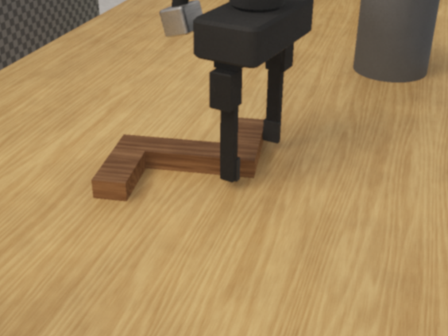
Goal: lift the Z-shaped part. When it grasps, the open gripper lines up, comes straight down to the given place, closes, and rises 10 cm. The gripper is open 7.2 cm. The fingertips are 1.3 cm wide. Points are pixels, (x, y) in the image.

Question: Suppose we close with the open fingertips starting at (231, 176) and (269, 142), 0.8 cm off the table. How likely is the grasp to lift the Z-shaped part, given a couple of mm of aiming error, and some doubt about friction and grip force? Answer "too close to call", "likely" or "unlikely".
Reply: unlikely
